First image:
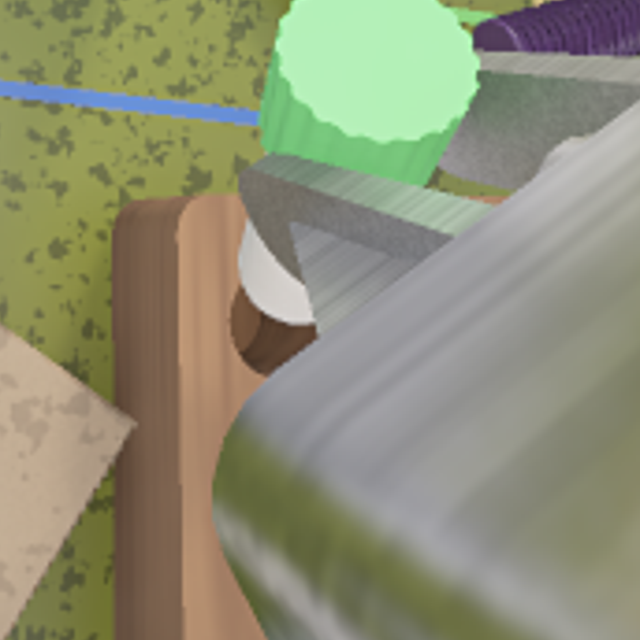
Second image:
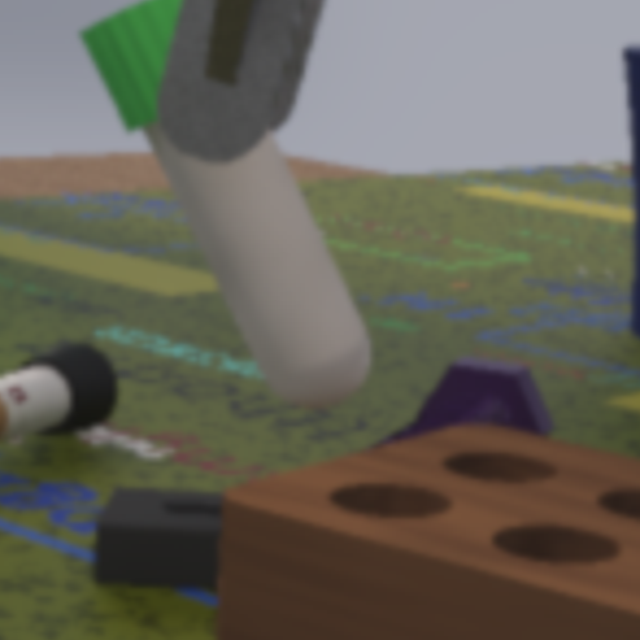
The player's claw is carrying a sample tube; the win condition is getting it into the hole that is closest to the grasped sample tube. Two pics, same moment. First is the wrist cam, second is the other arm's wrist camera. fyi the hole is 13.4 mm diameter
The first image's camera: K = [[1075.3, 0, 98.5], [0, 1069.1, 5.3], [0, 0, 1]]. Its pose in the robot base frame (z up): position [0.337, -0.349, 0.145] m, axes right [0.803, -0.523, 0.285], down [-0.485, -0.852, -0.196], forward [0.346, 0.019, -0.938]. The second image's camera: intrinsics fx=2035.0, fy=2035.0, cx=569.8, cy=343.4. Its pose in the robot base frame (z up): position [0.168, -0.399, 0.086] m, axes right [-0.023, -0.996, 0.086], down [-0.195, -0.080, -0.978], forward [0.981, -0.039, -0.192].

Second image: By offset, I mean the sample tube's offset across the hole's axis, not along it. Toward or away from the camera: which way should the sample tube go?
Away from the camera

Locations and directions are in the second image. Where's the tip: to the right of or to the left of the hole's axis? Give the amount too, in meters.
left, 0.006 m

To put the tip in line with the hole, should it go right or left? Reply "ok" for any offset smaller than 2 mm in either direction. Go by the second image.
right

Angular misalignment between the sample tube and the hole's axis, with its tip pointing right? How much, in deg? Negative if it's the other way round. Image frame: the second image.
28.9

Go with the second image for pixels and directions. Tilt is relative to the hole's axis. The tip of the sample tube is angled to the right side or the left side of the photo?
It is angled to the right side.
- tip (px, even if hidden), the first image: (287, 285)
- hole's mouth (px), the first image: (282, 320)
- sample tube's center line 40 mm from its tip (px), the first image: (361, 93)
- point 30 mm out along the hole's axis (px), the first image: (428, 347)
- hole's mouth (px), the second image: (391, 500)
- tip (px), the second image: (338, 402)
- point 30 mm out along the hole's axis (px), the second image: (410, 224)
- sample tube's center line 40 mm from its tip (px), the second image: (170, 54)
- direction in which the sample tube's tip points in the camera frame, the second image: [0.41, 0.90, 0.18]
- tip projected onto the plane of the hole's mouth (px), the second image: (331, 498)
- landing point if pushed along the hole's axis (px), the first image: (247, 280)
